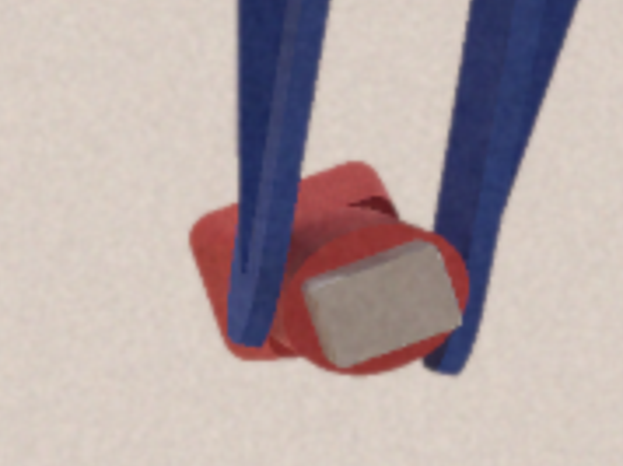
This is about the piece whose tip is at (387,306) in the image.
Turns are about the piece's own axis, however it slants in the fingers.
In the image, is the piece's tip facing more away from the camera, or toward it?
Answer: Toward

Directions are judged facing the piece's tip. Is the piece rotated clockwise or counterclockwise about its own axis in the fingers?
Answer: Counterclockwise

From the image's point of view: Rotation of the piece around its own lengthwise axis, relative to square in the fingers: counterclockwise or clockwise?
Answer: Counterclockwise

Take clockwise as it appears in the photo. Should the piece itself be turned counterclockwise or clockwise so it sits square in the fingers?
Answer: Clockwise

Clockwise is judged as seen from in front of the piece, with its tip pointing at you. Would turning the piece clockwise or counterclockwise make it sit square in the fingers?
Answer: Clockwise
